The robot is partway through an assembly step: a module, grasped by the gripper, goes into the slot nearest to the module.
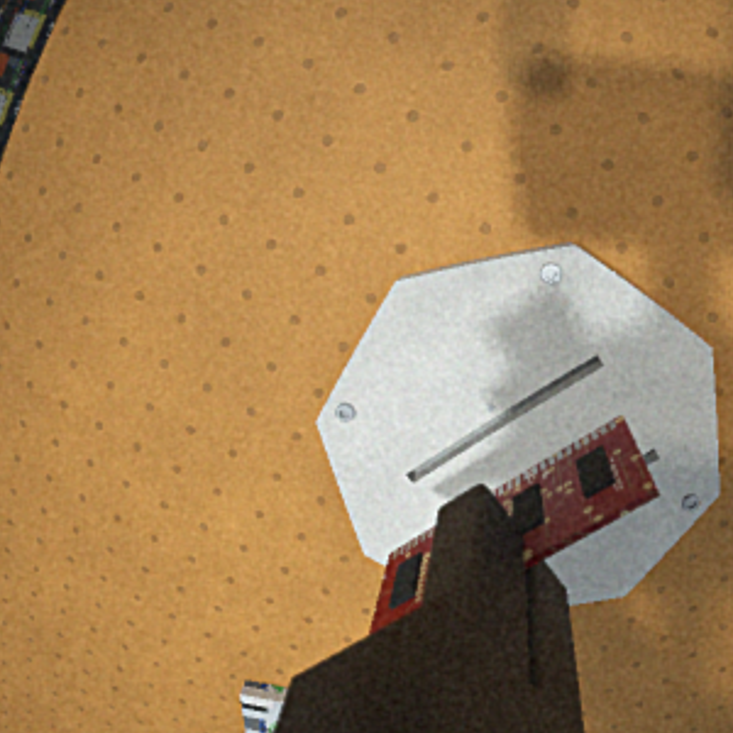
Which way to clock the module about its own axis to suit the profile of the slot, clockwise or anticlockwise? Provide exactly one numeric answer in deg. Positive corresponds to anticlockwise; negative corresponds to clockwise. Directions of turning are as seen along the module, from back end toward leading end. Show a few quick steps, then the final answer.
Across its leading end, its midline runs from (394, 553) to (619, 419)
Matched to the slot, that would run from (394, 553) to (619, 419)
So it's rolled about 0°
Answer: 0
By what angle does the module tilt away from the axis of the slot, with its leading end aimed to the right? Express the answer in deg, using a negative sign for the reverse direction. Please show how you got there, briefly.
Leading end at (500, 489)
10 mm back along its center line: (500, 513)
If it were straight, that would be at (500, 513)
The difference has a component of 0.2 px to the right
At about 5.18 px/mm, that's 0.2 / 5.18 = 0.0 mm
Its back end leans asin(0.0 / 10) = 0° that way
Answer: 0
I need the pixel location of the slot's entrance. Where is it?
(500, 421)
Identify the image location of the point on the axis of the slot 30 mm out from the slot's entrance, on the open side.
(499, 471)
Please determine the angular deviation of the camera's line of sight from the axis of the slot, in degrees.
22
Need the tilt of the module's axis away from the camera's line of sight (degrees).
28
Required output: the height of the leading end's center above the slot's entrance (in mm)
37.7
